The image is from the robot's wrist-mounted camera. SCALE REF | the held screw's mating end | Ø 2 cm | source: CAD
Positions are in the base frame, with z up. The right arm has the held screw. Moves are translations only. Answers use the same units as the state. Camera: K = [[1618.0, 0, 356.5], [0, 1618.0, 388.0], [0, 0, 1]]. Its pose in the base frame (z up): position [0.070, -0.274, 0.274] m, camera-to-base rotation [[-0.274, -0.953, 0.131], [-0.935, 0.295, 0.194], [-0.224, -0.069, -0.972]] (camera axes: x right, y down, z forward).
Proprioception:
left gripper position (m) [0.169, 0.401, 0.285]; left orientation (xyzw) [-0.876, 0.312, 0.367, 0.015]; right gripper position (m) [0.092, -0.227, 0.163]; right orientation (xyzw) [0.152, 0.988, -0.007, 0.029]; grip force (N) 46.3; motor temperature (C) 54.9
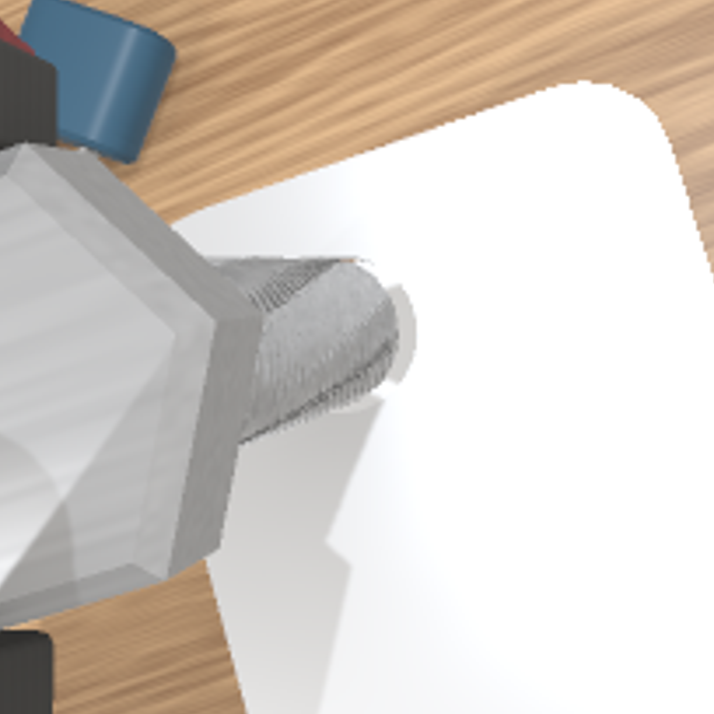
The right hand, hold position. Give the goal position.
[0.092, -0.227, 0.163]
